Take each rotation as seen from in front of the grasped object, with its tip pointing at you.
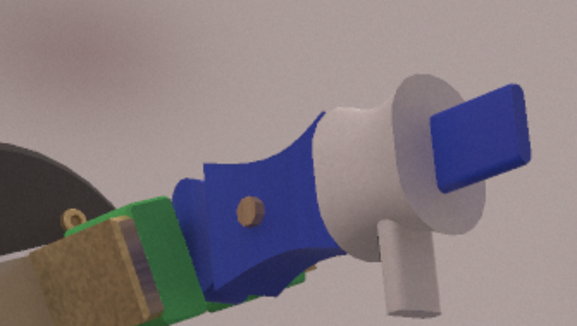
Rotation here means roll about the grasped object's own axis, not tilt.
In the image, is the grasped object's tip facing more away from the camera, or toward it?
Toward
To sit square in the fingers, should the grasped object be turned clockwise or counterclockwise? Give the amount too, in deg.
17.7° counterclockwise
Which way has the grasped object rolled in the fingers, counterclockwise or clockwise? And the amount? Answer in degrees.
17.7° clockwise
